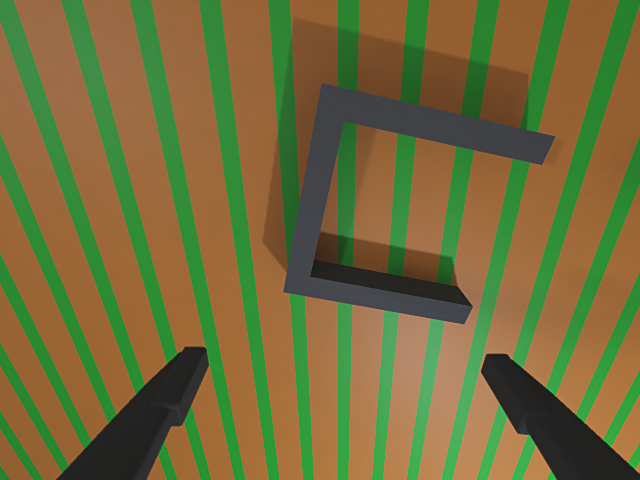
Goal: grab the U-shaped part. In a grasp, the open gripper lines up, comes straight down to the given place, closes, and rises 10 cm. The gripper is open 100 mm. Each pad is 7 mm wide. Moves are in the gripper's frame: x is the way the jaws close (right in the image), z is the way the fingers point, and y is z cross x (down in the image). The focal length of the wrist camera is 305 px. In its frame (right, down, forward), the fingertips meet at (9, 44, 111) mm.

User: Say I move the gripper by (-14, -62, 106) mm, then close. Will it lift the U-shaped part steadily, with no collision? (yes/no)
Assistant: yes

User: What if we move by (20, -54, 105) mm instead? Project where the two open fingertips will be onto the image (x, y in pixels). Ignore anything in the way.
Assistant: (289, 160) and (453, 163)

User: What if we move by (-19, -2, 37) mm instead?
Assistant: (194, 294) and (405, 299)

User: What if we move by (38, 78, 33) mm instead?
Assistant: (312, 421) and (489, 425)

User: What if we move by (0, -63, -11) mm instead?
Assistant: (161, 195) and (562, 204)

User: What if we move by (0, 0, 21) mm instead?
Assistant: (225, 319) and (459, 325)

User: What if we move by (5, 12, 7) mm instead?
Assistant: (231, 367) and (480, 373)

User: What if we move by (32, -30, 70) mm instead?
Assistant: (306, 217) and (493, 221)
